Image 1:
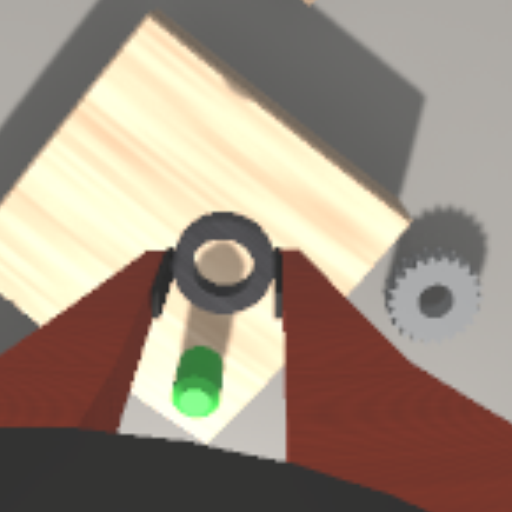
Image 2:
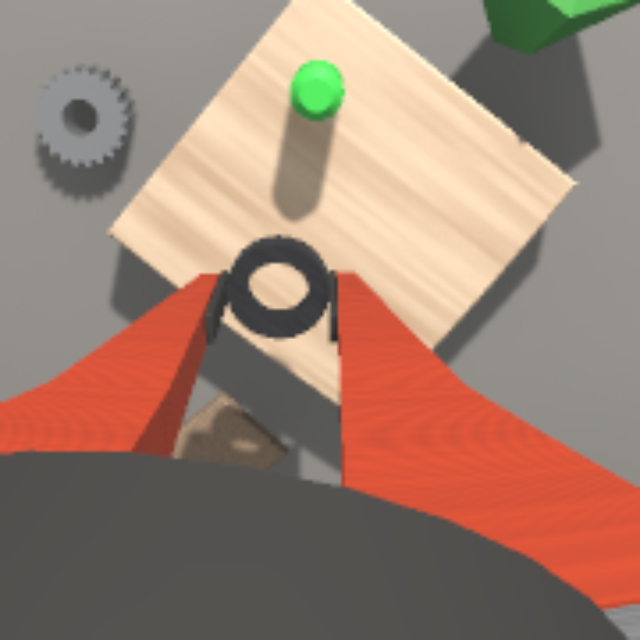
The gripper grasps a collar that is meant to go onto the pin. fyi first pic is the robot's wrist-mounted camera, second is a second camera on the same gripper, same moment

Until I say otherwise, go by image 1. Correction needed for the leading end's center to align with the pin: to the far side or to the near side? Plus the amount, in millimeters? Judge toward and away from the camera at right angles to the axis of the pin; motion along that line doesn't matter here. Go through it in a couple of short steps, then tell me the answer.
Leading end at [224, 257], pin at [195, 402]
Gap along the axis ≈ 5.2 mm
Pushed straight on, it lands at [225, 248]
Its miss has a component of 156.8 px to the near side
Scale that way ≈ 4.47 px/mm
Offset = 156.8 / 4.47 = 35.1 mm
So: Far side, 35.1 mm
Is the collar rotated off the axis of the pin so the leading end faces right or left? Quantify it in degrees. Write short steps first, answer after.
Leading end at [224, 257]
10 mm back along its center line: [221, 276]
If it were straight, that would be at [221, 276]
The difference has a component of 0.6 px left
At about 5.75 px/mm, that's 0.6 / 5.75 = 0.1 mm
Its rear end leans asin(0.1 / 10) = 1° that way, so its leading end points right
So: Right, 1°
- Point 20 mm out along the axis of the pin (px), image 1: [186, 453]
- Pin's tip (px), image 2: [316, 95]
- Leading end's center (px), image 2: [279, 281]
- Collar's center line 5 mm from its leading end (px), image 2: [277, 291]
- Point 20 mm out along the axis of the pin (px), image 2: [313, 110]
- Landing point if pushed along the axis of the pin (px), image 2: [281, 272]
